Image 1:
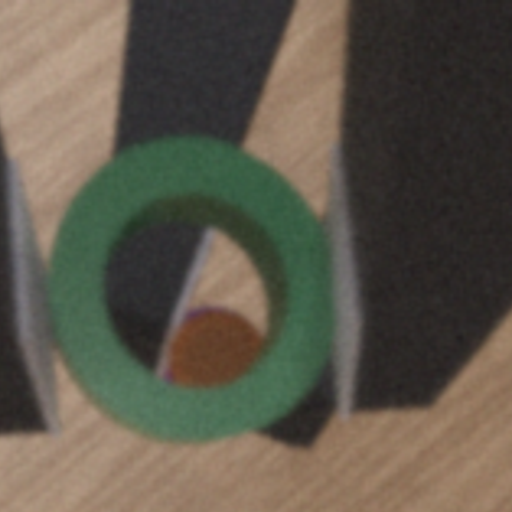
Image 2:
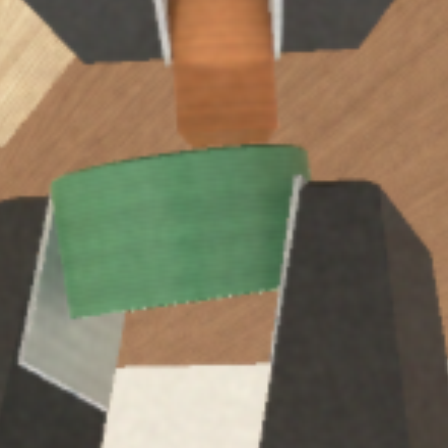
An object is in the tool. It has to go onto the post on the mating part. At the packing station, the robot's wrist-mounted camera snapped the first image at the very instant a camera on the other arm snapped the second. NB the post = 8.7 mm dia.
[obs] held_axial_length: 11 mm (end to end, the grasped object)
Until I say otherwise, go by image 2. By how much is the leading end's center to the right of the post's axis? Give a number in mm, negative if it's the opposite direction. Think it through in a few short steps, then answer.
Leading end at (179, 166), post at (229, 144)
Gap along the axis ≈ 1.5 mm
Pushed straight on, it lands at (178, 147)
Its miss has a component of 50.9 px to the left
Scale that way ≈ 11.73 px/mm
Offset = 50.9 / 11.73 = 4.3 mm
So: -4.3
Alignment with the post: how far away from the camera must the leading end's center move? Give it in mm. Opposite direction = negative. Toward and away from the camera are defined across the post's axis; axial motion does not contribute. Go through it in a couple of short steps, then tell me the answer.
Leading end at (179, 166), post at (229, 144)
Gap along the axis ≈ 1.5 mm
Pushed straight on, it lands at (178, 147)
Its miss has a component of 0.2 px nearer to the camera
Scale that way ≈ 0.09 px/mm
Offset = 0.2 / 0.09 = 2.2 mm
So: 2.2
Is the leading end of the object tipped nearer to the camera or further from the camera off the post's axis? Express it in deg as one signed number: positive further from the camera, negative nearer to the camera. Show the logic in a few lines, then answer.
If it were straight, the object would be seen about 90° from end-on
It's seen about 84° from end-on
Its back end leans 90 - 84 = 6° nearer to the camera, so its leading end points further from the camera
So: 6
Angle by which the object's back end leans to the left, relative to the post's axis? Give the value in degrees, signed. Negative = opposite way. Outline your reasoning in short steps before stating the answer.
Leading end at (179, 166)
10 mm back along its center line: (197, 284)
If it were straight, that would be at (189, 284)
The difference has a component of 8.2 px to the right
At about 11.78 px/mm, that's 8.2 / 11.78 = 0.7 mm
Its back end leans asin(0.7 / 10) = 4° that way, so its leading end points to the left
So: -4
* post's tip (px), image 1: (219, 362)
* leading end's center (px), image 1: (182, 310)
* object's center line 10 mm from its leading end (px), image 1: (195, 294)
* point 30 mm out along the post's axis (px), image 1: (226, 358)
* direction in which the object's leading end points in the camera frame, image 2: [-0.14, -0.99, -0.04]
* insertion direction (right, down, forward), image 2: [-0.06, -0.99, -0.15]
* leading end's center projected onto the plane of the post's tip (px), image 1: (182, 311)
